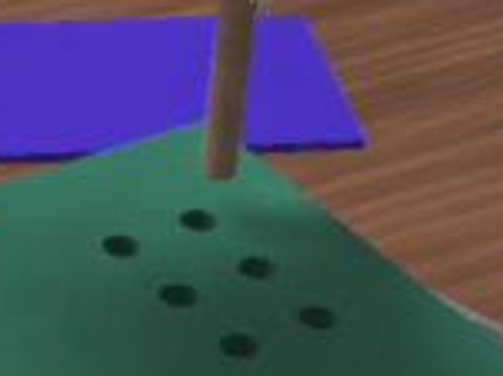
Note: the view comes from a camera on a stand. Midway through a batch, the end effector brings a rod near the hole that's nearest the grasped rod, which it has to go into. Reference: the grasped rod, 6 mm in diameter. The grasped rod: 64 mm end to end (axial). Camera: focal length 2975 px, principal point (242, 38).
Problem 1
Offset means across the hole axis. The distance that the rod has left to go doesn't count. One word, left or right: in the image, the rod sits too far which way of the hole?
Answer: right

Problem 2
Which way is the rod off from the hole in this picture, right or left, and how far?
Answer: Right, 2.2 mm

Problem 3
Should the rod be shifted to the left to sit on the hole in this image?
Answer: Yes

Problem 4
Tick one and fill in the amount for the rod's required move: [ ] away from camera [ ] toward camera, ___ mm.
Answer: Toward camera, 1.9 mm

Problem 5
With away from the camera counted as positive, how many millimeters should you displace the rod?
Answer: -1.9 mm

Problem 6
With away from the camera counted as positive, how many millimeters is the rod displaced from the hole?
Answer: 1.9 mm
